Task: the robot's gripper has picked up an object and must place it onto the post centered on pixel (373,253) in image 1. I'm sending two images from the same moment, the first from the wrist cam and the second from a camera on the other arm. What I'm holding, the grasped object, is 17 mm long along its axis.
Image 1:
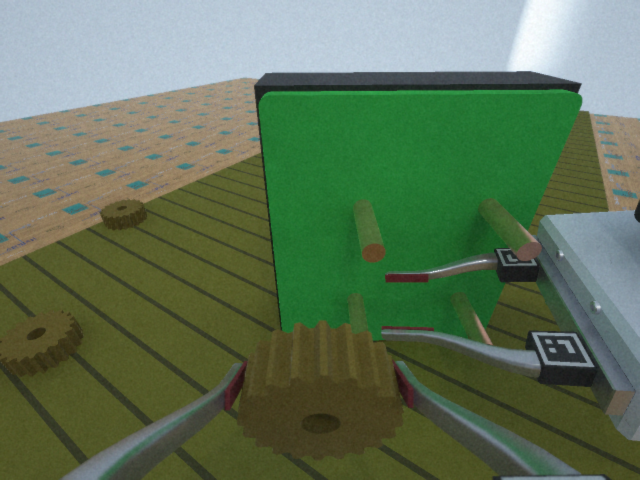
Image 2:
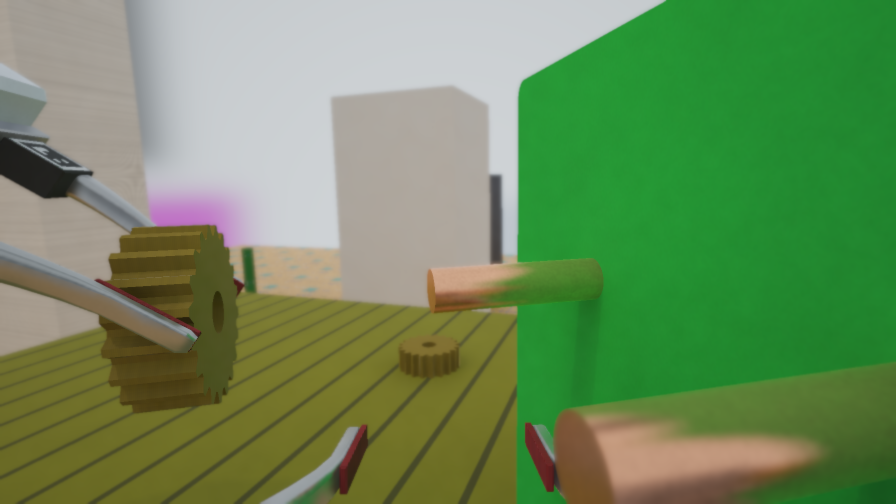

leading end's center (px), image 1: (319, 369)
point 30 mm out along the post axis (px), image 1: (385, 300)
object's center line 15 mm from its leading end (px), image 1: (320, 415)
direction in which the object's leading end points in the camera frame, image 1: [-0.01, -0.57, 0.82]
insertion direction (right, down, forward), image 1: [-0.01, -0.57, 0.82]
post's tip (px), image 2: (430, 290)
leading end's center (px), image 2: (218, 312)
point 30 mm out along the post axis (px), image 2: (299, 300)
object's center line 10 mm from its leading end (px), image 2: (177, 315)
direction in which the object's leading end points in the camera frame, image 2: [0.97, -0.06, 0.22]
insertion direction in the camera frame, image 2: [0.97, -0.06, 0.22]
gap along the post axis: 53.5 mm
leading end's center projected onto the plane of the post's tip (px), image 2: (415, 296)
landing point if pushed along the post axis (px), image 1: (318, 266)

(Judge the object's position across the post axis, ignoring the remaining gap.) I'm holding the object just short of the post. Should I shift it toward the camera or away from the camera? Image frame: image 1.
I should shift it toward the camera.

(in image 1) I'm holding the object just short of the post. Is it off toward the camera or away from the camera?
It's off away from the camera.
